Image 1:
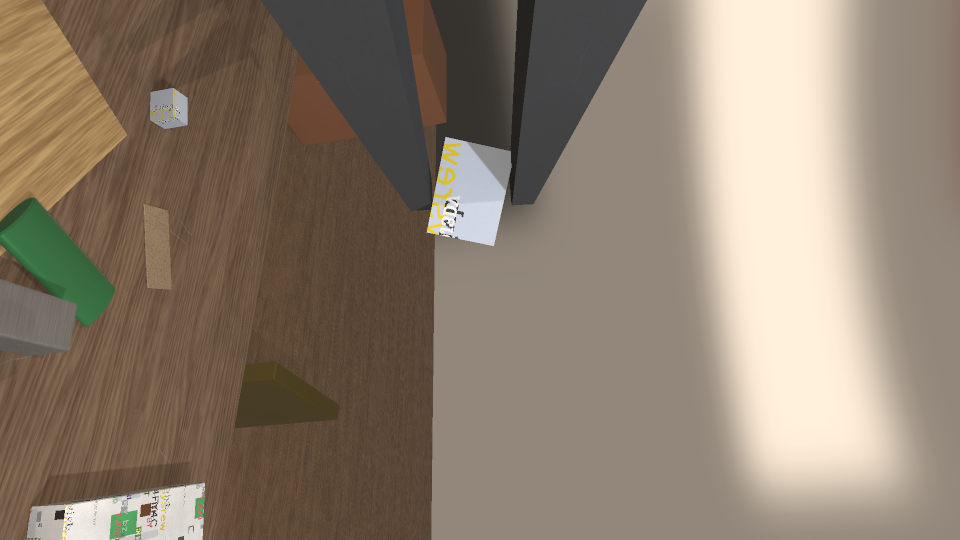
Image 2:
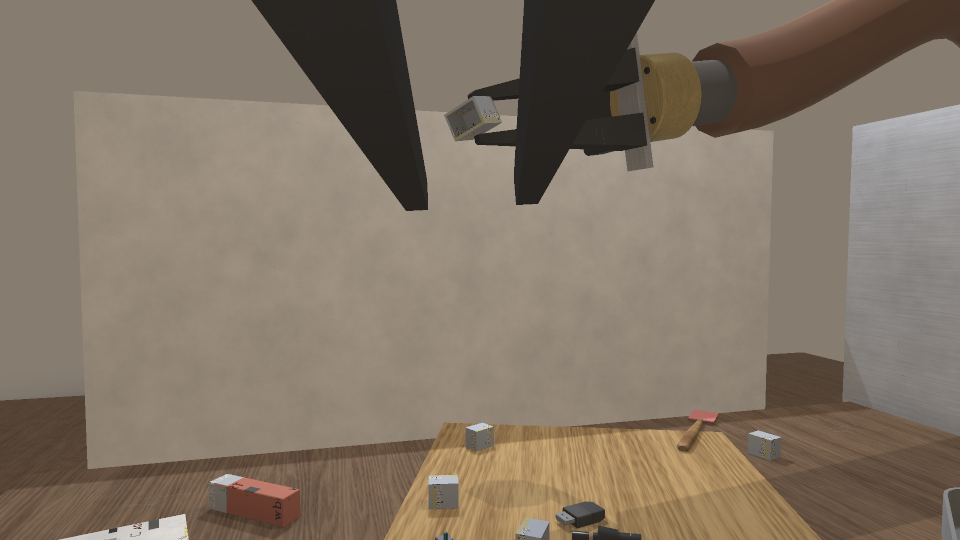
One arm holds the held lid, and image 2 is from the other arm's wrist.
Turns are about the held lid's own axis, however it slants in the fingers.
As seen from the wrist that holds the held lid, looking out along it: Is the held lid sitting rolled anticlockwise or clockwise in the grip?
Clockwise
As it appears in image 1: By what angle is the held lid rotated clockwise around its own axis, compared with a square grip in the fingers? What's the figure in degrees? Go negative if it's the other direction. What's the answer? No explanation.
+15
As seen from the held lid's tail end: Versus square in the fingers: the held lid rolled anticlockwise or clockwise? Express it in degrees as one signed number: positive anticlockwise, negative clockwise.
-15
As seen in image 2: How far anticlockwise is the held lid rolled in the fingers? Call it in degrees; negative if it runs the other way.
+15
